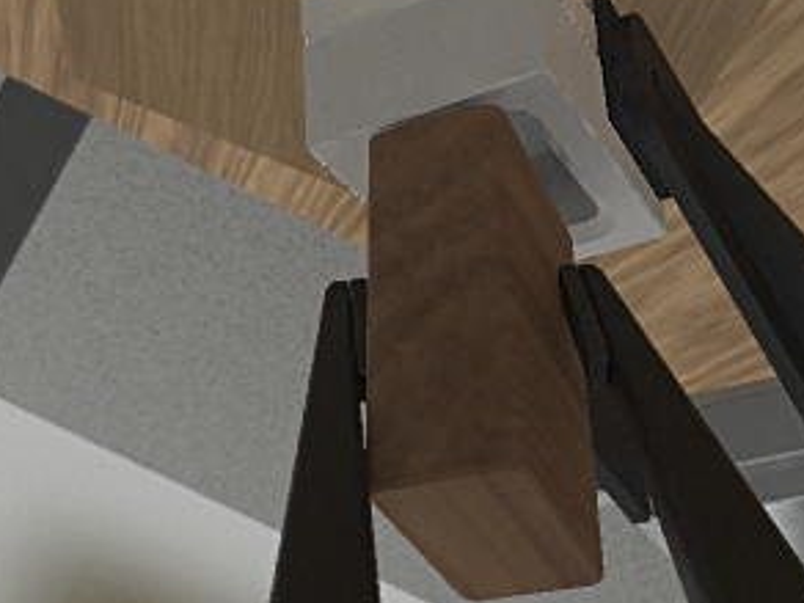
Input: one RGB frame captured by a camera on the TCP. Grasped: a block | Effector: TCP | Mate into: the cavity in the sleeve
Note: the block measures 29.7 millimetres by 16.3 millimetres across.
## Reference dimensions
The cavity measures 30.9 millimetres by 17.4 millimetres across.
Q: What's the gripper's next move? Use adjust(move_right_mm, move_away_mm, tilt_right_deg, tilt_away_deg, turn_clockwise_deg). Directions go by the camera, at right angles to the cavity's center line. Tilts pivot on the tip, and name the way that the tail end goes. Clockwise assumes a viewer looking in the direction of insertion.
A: adjust(2.8, 6.8, 3, 7, -5)
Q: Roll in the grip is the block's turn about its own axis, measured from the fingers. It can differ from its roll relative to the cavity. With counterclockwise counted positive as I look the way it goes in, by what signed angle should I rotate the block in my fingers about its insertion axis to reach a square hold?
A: -22°
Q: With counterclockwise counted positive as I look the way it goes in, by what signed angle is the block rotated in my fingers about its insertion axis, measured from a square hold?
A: 22°
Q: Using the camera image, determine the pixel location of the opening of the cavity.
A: (498, 196)
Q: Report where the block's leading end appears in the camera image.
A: (474, 191)
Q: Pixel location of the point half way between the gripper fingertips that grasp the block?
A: (462, 284)
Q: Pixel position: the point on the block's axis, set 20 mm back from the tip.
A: (481, 333)
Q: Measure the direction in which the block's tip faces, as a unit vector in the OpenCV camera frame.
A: [0.04, -0.80, 0.59]
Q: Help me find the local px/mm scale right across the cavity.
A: 8.1
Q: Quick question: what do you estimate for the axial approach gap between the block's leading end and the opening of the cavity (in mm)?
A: 3.0
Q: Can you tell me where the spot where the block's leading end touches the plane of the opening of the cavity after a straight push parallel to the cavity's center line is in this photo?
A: (472, 169)
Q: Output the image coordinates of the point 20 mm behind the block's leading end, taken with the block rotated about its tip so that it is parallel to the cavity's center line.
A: (490, 343)
